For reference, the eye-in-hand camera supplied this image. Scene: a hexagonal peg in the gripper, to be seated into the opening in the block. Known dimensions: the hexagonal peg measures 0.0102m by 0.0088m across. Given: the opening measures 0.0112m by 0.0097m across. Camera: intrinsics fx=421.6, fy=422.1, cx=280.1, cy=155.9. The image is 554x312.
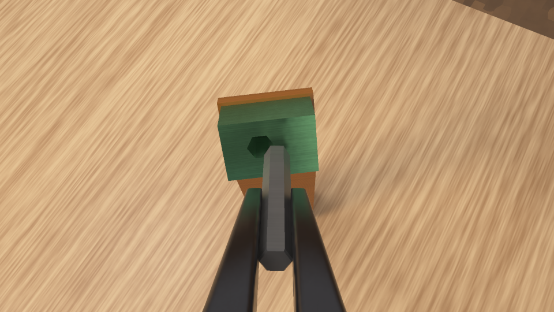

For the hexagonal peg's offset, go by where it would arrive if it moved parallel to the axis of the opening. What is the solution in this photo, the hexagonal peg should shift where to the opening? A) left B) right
A
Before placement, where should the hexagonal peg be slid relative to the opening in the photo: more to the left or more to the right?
It should be slid more to the left.
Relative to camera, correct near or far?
Near
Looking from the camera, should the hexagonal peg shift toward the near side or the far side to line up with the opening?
Near side
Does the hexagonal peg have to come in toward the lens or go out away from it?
in
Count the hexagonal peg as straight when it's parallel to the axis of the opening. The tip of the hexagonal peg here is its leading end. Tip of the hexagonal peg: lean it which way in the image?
Left
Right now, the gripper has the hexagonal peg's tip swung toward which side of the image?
Right
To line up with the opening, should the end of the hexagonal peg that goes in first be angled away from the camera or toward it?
away
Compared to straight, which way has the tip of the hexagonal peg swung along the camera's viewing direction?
Toward the camera
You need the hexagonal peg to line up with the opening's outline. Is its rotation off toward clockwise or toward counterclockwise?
It's off toward clockwise.
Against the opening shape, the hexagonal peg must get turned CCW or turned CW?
CCW
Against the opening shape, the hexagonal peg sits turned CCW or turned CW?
CW
